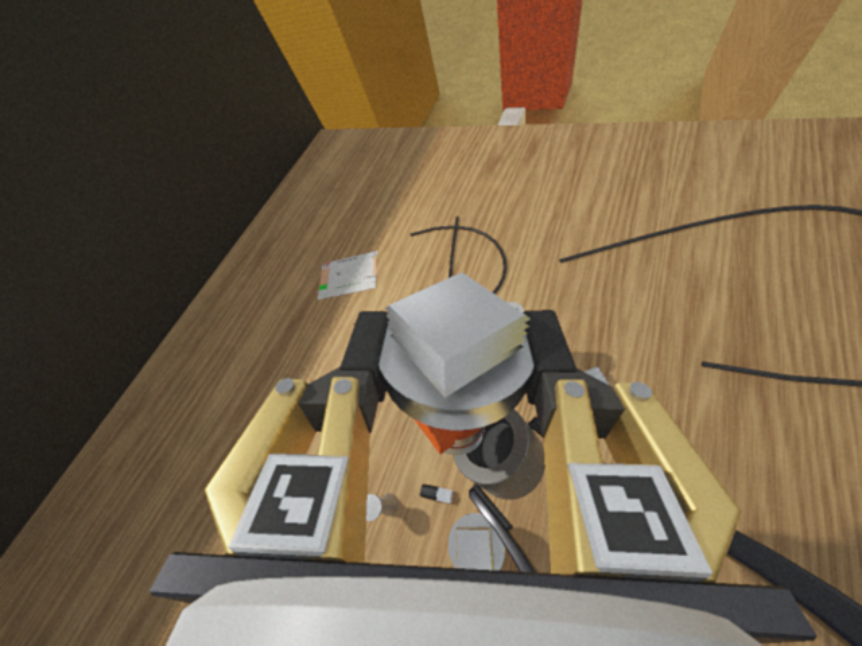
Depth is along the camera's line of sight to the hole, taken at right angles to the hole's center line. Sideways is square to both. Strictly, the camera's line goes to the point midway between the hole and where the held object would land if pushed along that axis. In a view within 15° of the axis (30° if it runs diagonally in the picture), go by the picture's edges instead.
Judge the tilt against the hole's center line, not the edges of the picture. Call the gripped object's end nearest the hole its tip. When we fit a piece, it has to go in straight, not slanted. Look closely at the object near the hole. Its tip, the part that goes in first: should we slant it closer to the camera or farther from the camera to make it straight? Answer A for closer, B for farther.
A
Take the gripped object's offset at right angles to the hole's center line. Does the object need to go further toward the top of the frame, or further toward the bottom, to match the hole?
Further toward the top
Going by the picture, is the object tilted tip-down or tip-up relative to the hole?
tip-down
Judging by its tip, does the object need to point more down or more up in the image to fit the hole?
up
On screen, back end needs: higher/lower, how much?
Lower, 23°
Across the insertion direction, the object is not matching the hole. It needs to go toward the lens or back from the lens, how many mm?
Toward the lens, 3.9 mm.
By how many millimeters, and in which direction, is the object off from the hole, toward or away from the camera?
3.9 mm away from the camera
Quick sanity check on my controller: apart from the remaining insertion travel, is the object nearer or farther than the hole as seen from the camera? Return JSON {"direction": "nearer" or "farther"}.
{"direction": "farther"}
